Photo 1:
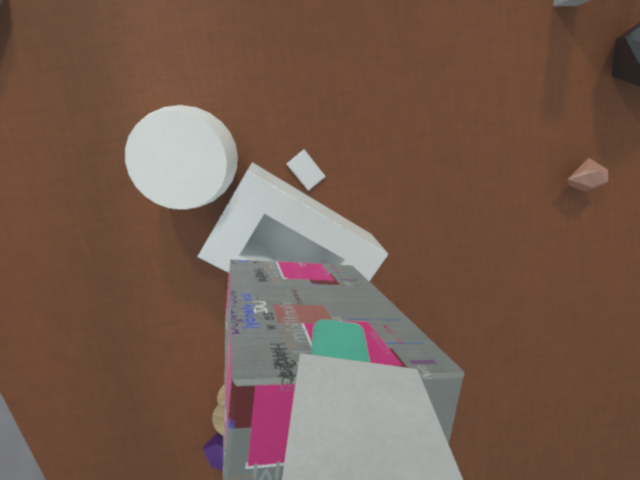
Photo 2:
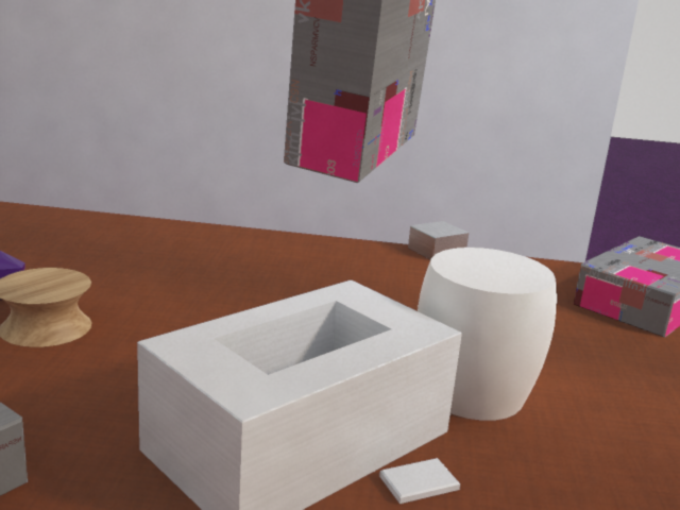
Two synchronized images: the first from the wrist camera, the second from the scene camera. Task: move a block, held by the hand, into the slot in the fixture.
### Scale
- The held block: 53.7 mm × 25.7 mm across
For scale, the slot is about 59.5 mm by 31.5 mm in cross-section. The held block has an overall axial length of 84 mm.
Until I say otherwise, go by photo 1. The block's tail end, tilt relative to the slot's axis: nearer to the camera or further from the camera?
Nearer
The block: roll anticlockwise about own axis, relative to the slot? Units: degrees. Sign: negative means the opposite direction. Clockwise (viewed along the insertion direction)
24
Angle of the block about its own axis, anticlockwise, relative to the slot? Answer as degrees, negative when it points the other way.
24
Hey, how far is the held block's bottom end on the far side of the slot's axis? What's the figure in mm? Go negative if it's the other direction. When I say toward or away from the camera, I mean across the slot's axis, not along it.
-11.5
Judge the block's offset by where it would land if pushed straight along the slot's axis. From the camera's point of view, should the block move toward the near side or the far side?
Toward the far side.
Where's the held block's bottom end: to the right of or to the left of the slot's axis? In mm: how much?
Left, 3.1 mm
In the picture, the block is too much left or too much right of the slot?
Too much left
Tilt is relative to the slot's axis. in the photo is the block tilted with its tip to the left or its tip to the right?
left
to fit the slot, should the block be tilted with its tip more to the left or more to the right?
right
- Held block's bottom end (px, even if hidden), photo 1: (290,289)
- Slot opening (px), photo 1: (292,257)
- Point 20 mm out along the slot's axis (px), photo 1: (294,269)
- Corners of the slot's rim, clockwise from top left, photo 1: (264,213), (345,259), (319,298), (238,255)
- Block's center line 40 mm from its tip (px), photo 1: (309,333)
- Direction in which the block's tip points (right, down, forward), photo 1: [-0.24, -0.22, 0.95]
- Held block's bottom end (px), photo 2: (353,150)
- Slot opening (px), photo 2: (305,333)
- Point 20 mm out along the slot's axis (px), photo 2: (309,283)
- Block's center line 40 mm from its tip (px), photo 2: (367,29)
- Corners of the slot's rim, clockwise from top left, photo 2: (213,338), (336,300), (392,329), (267,375)
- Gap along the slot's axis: 69.4 mm
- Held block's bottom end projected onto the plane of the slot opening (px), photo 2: (337,334)
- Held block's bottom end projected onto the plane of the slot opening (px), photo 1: (286,241)
